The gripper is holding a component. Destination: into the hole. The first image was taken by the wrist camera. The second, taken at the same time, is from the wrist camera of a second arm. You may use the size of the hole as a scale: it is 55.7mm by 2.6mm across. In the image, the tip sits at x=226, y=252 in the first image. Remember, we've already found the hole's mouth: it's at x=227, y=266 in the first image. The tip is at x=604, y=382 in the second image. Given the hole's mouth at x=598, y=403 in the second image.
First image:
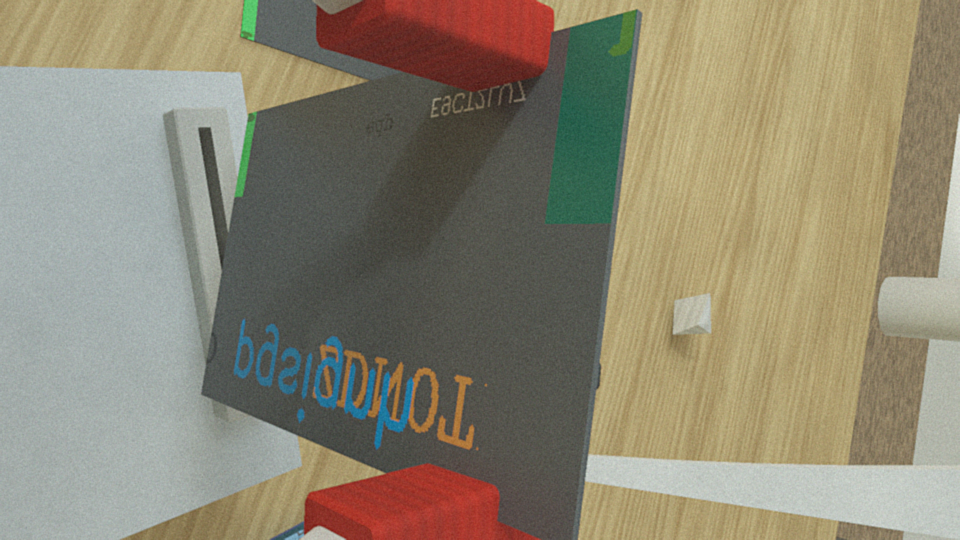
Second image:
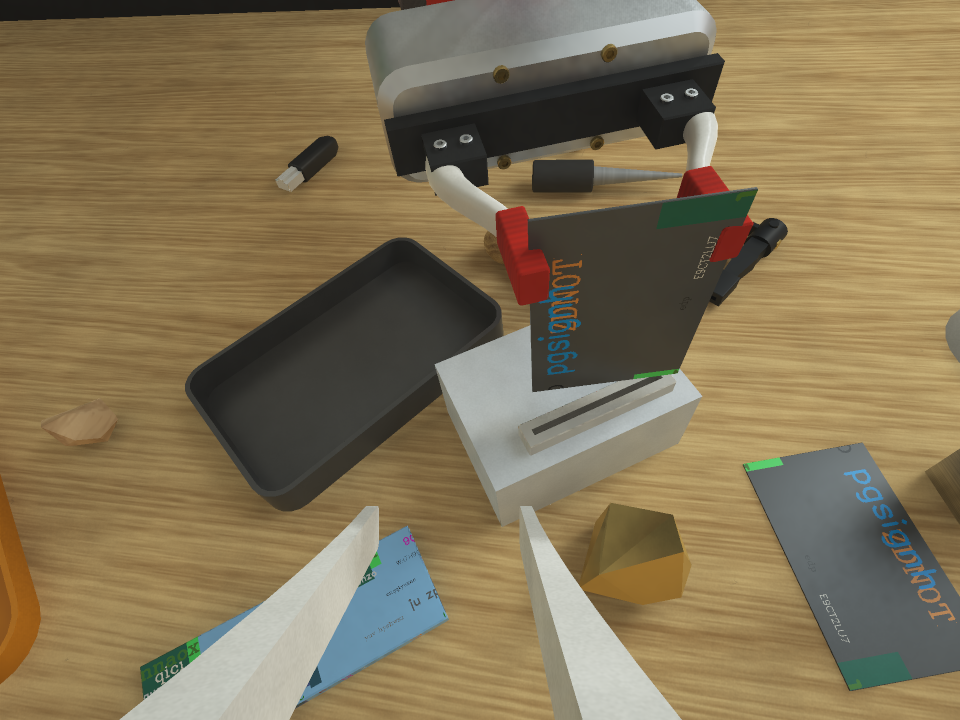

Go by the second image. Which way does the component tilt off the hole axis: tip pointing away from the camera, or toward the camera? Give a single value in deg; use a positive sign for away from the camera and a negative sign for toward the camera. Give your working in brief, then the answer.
If it were straight, the component would be seen about 33° from end-on
It's seen about 30° from end-on
Its rear end leans 33 - 30 = 3° toward the camera, so its tip points away from the camera
=> +3

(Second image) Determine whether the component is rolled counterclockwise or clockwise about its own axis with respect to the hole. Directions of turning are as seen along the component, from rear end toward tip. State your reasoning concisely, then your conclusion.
Across its tip, its midline runs from x=535, y=391 to x=673, y=373
Matched to the hole, that would run from x=542, y=410 to x=663, y=355
So it's rolled about 19° clockwise
=> Clockwise

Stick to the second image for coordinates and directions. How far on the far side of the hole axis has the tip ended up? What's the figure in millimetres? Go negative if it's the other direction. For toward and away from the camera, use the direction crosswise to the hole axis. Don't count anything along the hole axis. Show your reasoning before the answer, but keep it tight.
The second image: tip at x=604, y=382, hole at x=598, y=403
The first image: tip at x=226, y=252, hole at x=227, y=266
Let g be the gap along the axis, d the offset away from the second image's camera, and s the offset to the right in the second image
s ≈ 0.6 mm
In the second image it looks 8.1 mm out along the axis: 0.51 g + 0.86 d = 8.1
In the first image it looks -0.2 mm out along the axis: 0.37 g - 0.82 d + 0.44 s = -0.2
Solving: g = 8.5 mm, d = 4.4 mm
=> +4.4

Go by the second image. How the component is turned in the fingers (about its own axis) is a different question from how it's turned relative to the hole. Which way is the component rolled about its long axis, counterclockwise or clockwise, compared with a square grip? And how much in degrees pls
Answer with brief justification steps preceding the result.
Across its tip, its midline runs from x=535, y=391 to x=673, y=373
Square in the fingers, that would run from x=537, y=398 to x=670, y=365
So it's rolled about 8° clockwise
=> Clockwise, 8 deg

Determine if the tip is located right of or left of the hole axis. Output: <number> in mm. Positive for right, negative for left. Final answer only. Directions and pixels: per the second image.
+0.6

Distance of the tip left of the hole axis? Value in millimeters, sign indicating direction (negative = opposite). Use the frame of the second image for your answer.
-0.6
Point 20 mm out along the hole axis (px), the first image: x=270, y=267
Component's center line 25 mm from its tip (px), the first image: x=293, y=255
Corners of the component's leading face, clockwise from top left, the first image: x=246, y=120, x=251, y=122, x=206, y=387, x=201, y=387
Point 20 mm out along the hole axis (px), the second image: x=603, y=374
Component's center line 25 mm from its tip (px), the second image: x=612, y=345
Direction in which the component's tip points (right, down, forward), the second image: [0.10, 0.52, 0.85]
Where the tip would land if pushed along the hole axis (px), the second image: x=601, y=393
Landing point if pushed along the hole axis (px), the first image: x=210, y=252

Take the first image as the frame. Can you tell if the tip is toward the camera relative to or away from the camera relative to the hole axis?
Toward

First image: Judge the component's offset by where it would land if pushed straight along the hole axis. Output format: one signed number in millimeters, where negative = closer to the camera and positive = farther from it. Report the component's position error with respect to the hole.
-3.5

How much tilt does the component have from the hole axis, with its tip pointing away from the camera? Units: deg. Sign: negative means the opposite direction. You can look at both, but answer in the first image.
-3

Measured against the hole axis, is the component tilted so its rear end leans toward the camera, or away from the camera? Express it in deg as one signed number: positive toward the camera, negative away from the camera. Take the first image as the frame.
-3
